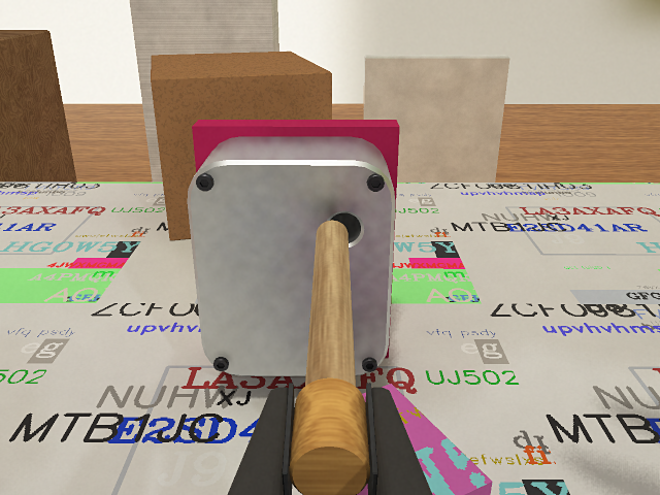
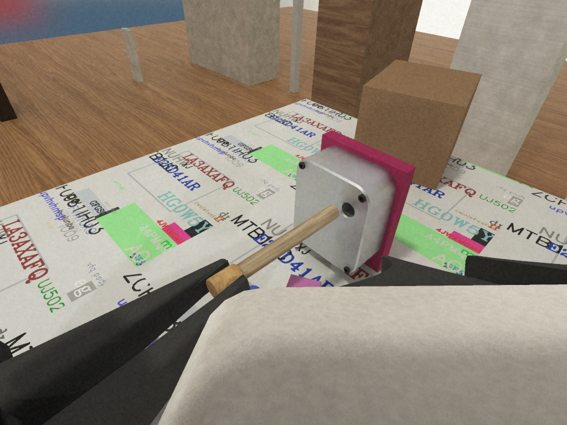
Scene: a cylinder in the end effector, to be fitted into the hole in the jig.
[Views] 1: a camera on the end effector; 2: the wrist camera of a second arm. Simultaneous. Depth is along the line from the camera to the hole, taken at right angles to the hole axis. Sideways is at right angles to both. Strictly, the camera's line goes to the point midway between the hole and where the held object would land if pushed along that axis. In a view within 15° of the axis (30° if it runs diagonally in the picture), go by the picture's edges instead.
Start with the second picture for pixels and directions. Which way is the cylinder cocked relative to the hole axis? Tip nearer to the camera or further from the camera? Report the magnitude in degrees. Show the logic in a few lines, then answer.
Tip at (333, 211)
50 mm back along its center line: (265, 255)
If it were straight, that would be at (265, 256)
The difference has a component of 0.0 px nearer to the camera
At about 0.97 px/mm, that's 0.0 / 0.97 = 0.0 mm
Its back end leans asin(0.0 / 50) = 0° that way
Answer: 0 degrees
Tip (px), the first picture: (332, 235)
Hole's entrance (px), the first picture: (344, 229)
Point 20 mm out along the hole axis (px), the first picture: (345, 262)
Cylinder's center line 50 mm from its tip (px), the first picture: (330, 346)
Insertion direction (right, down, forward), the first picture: [0.01, -0.41, 0.91]
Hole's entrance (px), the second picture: (347, 210)
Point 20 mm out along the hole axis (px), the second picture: (323, 226)
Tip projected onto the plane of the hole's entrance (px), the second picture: (343, 205)
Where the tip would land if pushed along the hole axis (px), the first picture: (332, 223)
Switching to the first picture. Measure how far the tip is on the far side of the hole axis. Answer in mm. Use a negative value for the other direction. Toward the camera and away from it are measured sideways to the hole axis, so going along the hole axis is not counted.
-2.0
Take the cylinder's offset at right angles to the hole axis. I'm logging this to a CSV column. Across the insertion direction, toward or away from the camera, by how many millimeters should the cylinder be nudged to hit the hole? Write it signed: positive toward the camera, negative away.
-2.0
